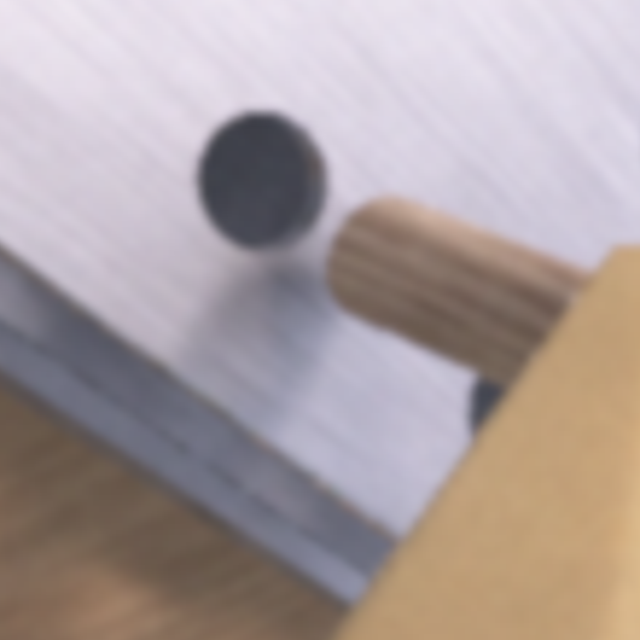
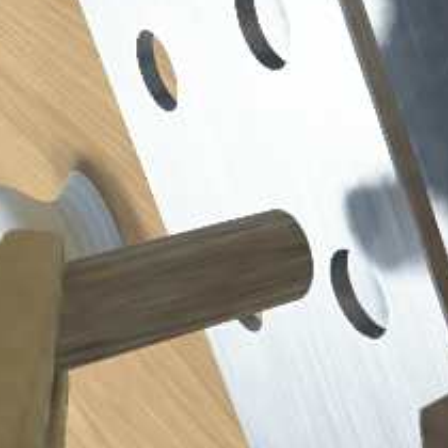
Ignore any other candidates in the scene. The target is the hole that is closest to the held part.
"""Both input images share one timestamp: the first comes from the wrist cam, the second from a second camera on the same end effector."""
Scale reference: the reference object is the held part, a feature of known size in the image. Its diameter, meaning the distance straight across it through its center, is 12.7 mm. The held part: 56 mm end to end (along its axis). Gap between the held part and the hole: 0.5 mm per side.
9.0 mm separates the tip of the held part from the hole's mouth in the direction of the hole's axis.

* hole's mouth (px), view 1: (264, 181)
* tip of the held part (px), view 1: (383, 259)
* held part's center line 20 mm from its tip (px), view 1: (525, 319)
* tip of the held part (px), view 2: (285, 255)
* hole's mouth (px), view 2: (358, 294)
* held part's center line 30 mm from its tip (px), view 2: (84, 311)
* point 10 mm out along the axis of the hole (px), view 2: (299, 322)
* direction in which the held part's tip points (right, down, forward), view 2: [0.81, -0.27, 0.52]
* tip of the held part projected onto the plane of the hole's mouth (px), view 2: (339, 230)
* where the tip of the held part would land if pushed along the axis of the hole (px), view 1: (327, 250)
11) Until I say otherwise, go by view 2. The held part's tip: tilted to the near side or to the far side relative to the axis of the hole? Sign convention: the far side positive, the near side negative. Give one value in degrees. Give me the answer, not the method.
8
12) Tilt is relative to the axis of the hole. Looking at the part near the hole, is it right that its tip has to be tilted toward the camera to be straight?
Yes
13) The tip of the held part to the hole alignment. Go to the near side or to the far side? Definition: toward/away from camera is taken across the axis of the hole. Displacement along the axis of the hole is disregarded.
far side
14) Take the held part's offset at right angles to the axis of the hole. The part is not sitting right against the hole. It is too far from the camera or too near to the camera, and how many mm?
Too near to the camera, by 2.7 mm.
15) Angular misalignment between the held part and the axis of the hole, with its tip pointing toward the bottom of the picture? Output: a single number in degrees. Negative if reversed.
7
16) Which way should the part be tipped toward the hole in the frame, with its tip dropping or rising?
rising
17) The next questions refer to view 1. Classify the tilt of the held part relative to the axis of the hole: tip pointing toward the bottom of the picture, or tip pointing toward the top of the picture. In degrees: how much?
up, 10°
